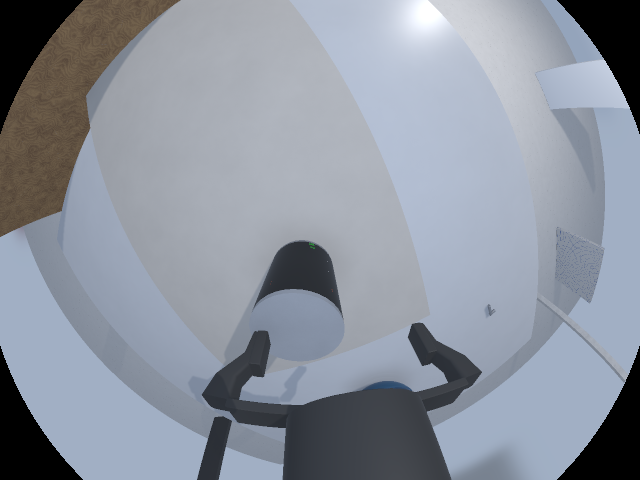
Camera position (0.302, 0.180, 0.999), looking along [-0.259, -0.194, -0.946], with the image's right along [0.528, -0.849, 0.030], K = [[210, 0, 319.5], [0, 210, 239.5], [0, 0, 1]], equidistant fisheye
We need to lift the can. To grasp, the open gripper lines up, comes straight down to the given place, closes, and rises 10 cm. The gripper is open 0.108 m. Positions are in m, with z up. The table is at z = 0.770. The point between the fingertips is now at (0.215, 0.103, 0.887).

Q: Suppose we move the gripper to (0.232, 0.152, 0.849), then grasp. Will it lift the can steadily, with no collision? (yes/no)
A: no

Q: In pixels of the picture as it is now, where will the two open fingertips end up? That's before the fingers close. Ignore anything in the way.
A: (234, 267) and (364, 266)

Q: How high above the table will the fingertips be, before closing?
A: 0.079 m

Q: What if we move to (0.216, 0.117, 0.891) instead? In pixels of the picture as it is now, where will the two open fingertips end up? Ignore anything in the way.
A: (251, 333) and (399, 328)

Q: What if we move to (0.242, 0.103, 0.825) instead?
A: (293, 273) and (403, 269)

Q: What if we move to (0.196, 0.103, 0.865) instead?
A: (264, 332) and (386, 328)

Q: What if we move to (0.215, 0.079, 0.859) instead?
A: (299, 326) and (414, 318)
